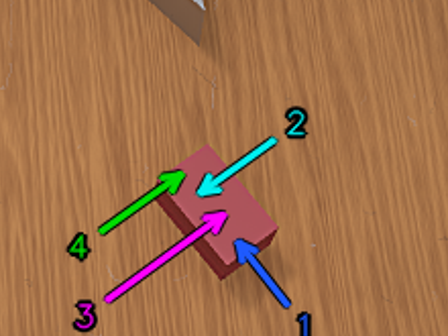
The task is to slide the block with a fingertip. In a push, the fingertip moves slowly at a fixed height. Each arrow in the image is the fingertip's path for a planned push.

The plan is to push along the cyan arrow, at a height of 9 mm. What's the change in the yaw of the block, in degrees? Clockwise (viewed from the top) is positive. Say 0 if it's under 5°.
-29

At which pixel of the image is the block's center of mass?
[214, 212]

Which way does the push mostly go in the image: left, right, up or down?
left

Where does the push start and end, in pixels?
From [273, 140] to [200, 192]
